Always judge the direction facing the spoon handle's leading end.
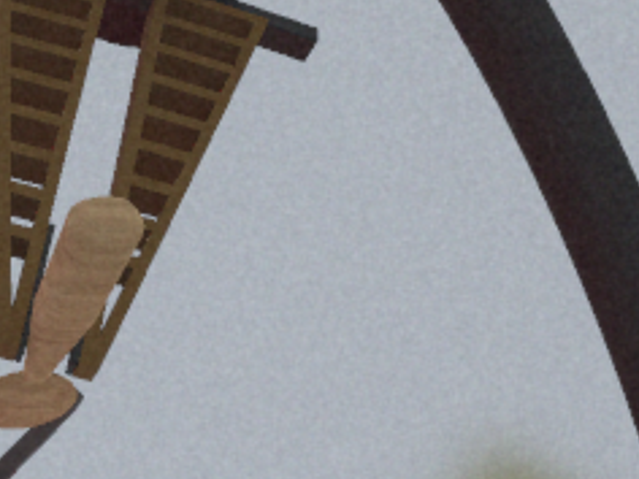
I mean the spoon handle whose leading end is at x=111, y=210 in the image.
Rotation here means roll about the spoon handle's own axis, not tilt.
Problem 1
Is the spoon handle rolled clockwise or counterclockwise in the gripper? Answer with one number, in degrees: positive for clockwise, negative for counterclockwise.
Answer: -15.0
